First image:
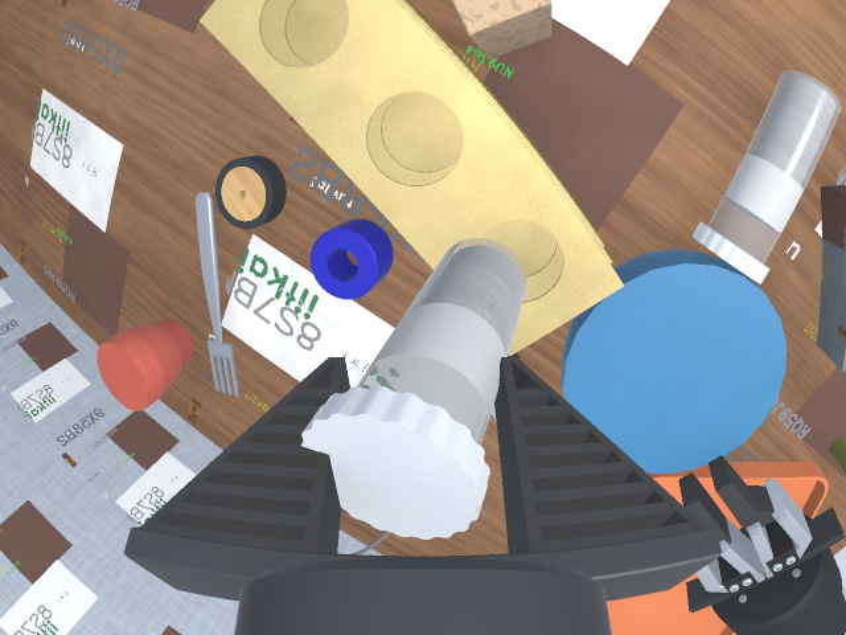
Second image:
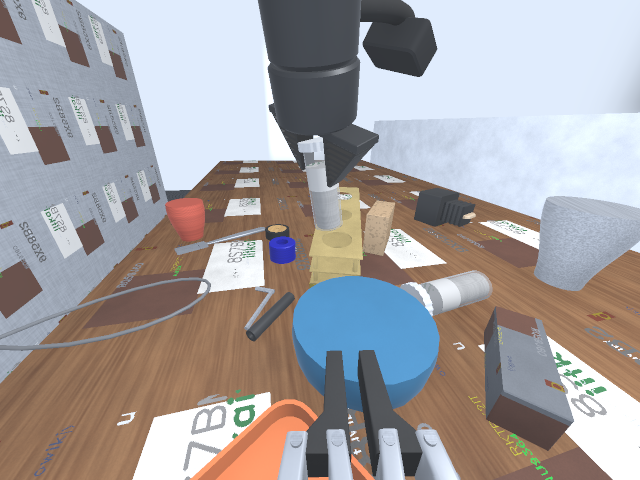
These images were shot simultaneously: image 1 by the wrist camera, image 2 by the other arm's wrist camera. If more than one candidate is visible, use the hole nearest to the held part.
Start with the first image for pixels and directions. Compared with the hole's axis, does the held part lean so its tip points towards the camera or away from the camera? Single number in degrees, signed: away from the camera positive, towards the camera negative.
-1
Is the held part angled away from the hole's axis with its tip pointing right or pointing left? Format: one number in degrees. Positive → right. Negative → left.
10
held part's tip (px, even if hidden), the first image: (482,278)
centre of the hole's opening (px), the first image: (518,263)
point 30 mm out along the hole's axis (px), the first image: (521,306)
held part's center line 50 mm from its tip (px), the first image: (437,375)
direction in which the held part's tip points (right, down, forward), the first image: [0.31, -0.52, 0.80]
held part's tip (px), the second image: (328,225)
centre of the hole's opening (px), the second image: (337,239)
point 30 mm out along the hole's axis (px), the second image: (338,213)
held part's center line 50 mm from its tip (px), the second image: (322,177)
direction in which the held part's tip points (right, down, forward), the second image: [0.13, 0.86, 0.49]
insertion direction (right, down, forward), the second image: [0.00, 0.82, 0.58]
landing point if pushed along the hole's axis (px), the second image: (328,234)
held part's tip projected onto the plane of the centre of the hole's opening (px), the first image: (484,263)
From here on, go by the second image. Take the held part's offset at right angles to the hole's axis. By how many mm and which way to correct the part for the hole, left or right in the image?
9.1 mm right
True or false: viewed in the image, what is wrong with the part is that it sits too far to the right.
False
